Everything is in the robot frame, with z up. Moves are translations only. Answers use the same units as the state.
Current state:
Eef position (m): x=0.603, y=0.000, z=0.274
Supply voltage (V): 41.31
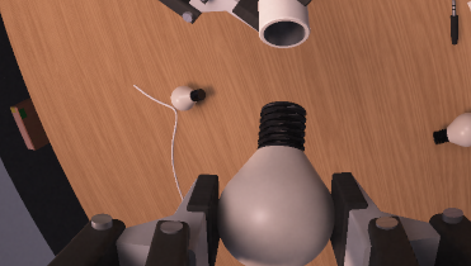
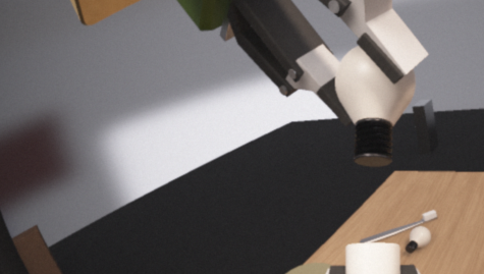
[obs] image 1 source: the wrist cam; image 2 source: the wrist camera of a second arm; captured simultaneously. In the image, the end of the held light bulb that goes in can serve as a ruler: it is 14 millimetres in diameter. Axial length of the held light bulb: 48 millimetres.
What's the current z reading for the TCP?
0.274 m
